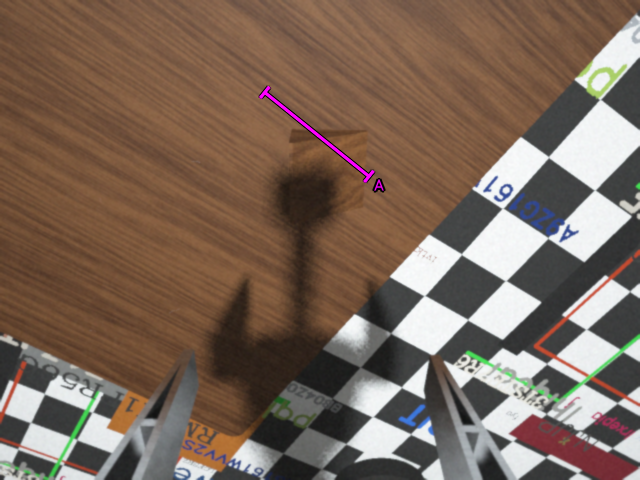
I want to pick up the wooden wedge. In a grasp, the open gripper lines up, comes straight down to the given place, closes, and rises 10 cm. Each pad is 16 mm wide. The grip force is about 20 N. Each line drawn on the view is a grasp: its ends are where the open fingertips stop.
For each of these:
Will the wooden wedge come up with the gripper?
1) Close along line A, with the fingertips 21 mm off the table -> No.
